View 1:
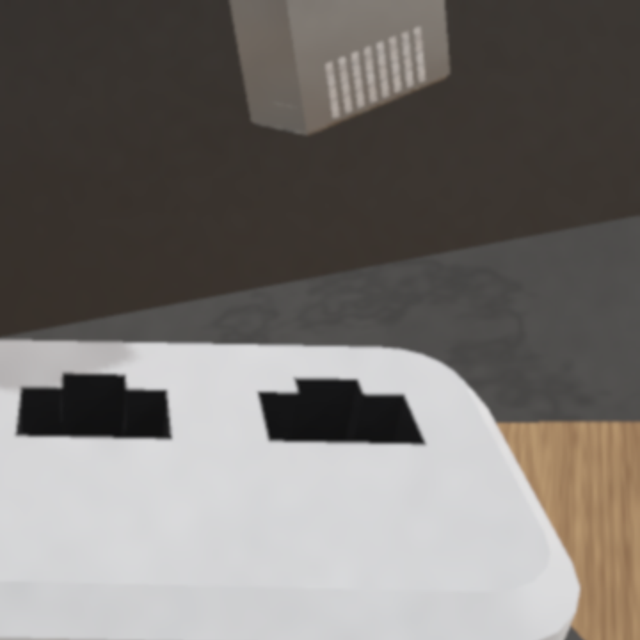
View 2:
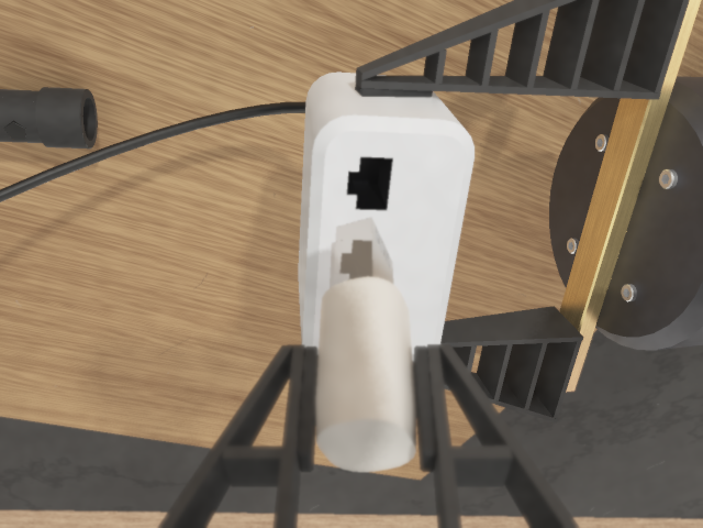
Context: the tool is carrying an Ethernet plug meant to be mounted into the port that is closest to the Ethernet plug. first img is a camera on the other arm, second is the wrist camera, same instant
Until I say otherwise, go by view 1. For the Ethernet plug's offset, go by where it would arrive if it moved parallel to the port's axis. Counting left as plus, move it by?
-3.3 mm

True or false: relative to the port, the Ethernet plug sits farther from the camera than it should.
True

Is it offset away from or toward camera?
Away

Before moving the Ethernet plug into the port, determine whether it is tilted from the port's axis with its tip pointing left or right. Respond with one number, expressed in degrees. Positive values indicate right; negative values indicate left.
17

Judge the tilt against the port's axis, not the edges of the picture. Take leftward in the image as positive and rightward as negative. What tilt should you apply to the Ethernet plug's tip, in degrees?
17°

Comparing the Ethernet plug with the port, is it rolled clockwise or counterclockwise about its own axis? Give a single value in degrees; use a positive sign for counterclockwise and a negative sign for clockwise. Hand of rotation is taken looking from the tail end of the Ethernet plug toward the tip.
26

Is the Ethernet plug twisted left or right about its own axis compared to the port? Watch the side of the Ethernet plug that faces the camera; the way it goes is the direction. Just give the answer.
right
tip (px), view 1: [349, 101]
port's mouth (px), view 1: [338, 417]
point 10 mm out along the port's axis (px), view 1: [361, 304]
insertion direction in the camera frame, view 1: [-0.01, 0.81, 0.58]
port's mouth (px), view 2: [374, 184]
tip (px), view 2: [365, 243]
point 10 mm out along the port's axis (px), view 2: [380, 203]
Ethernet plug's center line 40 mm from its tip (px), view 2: [366, 446]
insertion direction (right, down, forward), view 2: [-0.10, -0.49, 0.87]
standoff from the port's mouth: 23.3 mm
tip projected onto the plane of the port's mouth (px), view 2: [352, 193]
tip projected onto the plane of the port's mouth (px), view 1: [301, 385]

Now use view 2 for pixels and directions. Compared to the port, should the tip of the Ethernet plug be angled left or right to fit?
Left.

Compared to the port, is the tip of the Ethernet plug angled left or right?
Right.
